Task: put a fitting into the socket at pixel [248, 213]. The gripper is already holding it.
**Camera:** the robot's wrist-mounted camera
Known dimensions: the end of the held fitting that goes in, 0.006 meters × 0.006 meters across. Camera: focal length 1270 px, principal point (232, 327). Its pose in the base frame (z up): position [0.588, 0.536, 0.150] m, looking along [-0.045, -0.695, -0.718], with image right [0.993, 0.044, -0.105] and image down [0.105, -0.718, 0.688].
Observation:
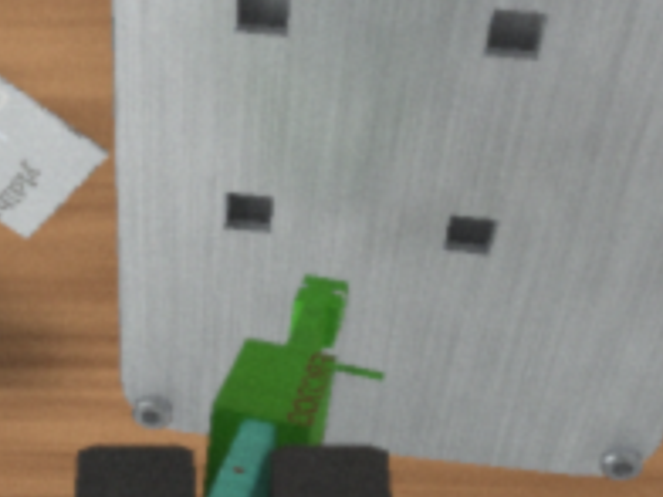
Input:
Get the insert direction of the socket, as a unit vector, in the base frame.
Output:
[0.00, 0.00, -1.00]
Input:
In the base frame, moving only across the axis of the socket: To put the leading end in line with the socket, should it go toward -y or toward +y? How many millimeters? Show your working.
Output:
Move to the right ≈ -11.9 mm, along [1.00, -0.01, 0.00]
Move away from the viewer ≈ -2.3 mm, along [-0.01, -1.00, 0.00]
y: -11.9 × -0.01 + -2.3 × -1.0 = 2.4 mm
=> 2.4 mm +y
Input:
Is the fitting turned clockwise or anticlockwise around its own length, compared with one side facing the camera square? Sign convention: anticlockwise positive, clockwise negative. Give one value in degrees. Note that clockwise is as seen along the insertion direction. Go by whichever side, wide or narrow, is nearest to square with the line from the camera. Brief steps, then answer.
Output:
Across its leading end, its midline runs from (303, 292) to (346, 301)
Square to the camera, that would run from (304, 288) to (345, 305)
So it's rolled about 13° anticlockwise
=> 13
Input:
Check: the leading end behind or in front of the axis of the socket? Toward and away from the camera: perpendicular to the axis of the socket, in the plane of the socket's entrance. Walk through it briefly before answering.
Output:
Leading end at (325, 296), socket at (248, 213)
Gap along the axis ≈ 13.2 mm
Pushed straight in, it lands at (329, 235)
Its miss has a component of 12.3 px away from the viewer
Scale that way ≈ 5.42 px/mm
Offset = 12.3 / 5.42 = 2.3 mm
=> behind
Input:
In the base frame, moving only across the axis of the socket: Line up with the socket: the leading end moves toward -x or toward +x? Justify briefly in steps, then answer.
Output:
Move to the right ≈ -11.9 mm, along [1.00, -0.01, 0.00]
Move away from the viewer ≈ -2.3 mm, along [-0.01, -1.00, 0.00]
x: -11.9 × 1.0 + -2.3 × -0.01 = -11.9 mm
=> -x
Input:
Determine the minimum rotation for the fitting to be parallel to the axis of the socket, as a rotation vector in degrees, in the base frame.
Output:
[16, 9, 0]
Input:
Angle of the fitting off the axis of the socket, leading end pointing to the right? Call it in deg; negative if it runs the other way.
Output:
9
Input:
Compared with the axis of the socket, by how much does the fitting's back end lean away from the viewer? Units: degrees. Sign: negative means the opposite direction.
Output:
-16
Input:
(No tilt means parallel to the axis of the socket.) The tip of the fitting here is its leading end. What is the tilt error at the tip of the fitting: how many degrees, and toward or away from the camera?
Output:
16° away from the camera
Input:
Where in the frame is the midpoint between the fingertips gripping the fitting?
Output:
(232, 480)
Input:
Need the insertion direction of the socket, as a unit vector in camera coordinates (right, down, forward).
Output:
[0.11, -0.69, 0.72]
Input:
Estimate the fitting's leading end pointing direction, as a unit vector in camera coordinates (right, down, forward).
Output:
[0.24, -0.45, 0.86]
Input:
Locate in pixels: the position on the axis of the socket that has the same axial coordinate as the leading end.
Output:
(239, 274)
